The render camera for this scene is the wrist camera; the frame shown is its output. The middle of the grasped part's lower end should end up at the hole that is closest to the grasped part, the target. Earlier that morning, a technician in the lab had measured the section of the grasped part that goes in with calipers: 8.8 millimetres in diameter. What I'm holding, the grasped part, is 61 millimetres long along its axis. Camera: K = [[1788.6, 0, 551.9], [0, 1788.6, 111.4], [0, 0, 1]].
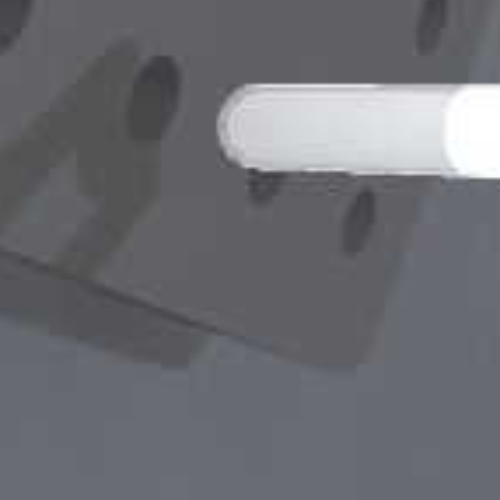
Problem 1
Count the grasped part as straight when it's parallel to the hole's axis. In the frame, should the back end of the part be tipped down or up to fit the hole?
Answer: down
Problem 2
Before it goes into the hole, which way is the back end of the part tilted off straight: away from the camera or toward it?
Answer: The back end is tilted 12° toward the camera.
